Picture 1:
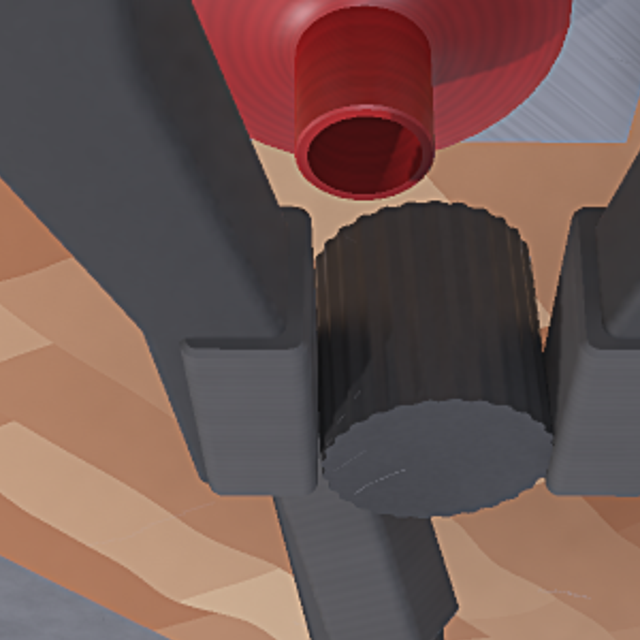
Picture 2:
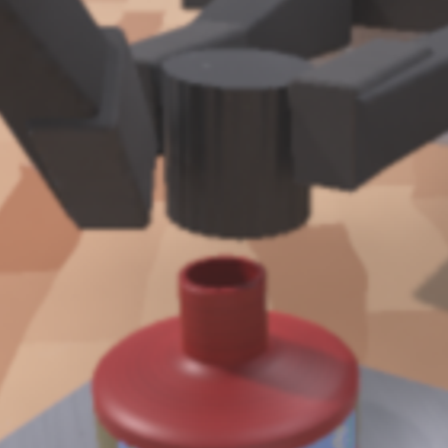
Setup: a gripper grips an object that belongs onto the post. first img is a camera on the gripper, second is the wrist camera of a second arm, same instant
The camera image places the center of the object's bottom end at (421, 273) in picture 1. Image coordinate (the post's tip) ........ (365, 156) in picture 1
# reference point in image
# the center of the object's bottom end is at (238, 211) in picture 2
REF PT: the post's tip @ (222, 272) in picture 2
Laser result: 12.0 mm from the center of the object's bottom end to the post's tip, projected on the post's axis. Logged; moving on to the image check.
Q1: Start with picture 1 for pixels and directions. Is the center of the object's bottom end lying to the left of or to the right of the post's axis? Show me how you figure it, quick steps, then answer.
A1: Leading end at (421, 273), post at (365, 156)
Gap along the axis ≈ 12.0 mm
Pushed straight on, it lands at (417, 173)
Its miss has a component of 51.7 px to the right
Scale that way ≈ 10.13 px/mm
Offset = 51.7 / 10.13 = 5.1 mm
Answer: right

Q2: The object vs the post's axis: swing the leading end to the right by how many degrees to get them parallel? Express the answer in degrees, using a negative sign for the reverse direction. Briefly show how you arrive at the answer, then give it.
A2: Leading end at (421, 273)
20 mm back along its center line: (437, 452)
If it were straight, that would be at (428, 455)
The difference has a component of 9.6 px to the right
At about 11.07 px/mm, that's 9.6 / 11.07 = 0.9 mm
Its back end leans asin(0.9 / 20) = 3° that way, so its leading end points to the left
Answer: 3

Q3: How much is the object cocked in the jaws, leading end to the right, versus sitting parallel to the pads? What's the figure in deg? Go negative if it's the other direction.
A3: -3

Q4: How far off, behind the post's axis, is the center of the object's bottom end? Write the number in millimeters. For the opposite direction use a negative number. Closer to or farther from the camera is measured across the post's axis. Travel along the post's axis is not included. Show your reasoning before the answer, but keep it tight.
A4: Picture 1: leading end at (421, 273), post at (365, 156)
Picture 2: leading end at (238, 211), post at (222, 272)
Let g be the gap along the axis, d the offset away from picture 1's camera, and s the offset to the right in picture 1
s ≈ 5.1 mm
In picture 1 it looks 10.9 mm out along the axis: 0.76 g + 0.65 d - 0.01 s = 10.9
In picture 2 it looks 8.7 mm out along the axis: 0.9 g - 0.36 d - 0.23 s = 8.7
Solving: g = 12.1 mm, d = 2.7 mm
Answer: 2.7

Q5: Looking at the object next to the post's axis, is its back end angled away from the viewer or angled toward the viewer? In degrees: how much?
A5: toward, 1°
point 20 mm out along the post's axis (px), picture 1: (368, 328)
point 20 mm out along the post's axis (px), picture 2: (215, 148)
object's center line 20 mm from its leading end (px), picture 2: (240, 75)
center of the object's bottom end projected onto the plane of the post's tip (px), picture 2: (241, 286)
